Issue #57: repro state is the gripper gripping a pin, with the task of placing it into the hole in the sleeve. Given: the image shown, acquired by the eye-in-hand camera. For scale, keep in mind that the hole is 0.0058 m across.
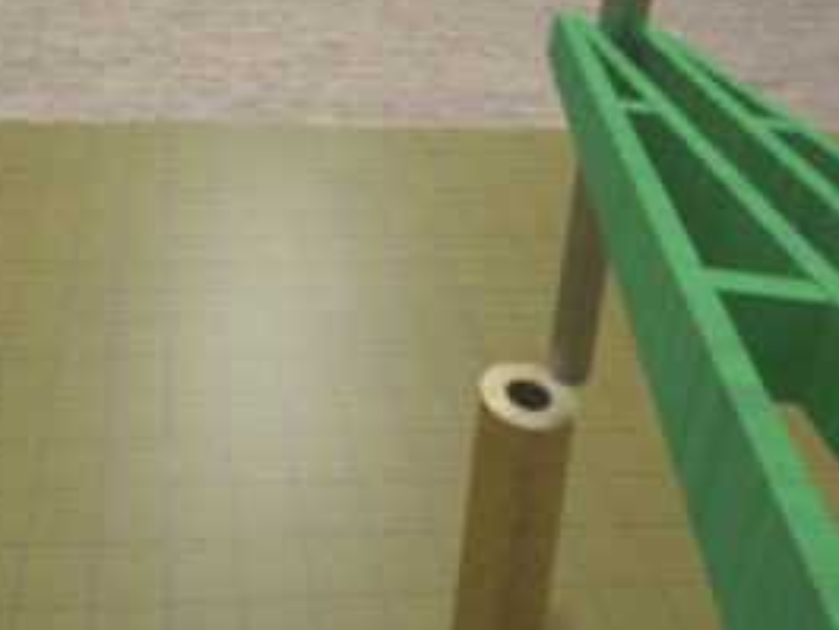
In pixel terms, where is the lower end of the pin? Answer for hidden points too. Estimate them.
(567, 381)
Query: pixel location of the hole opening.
(528, 395)
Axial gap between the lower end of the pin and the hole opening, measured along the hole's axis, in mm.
2.5 mm
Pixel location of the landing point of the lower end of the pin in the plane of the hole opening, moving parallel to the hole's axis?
(564, 398)
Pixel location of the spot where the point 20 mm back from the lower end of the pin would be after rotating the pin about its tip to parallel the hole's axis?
(587, 235)
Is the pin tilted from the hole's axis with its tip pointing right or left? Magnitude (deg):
0.5° left
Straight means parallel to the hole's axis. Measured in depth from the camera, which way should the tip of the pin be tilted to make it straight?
Toward the camera
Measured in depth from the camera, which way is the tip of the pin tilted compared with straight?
Away from the camera
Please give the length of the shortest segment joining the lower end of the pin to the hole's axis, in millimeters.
4.5
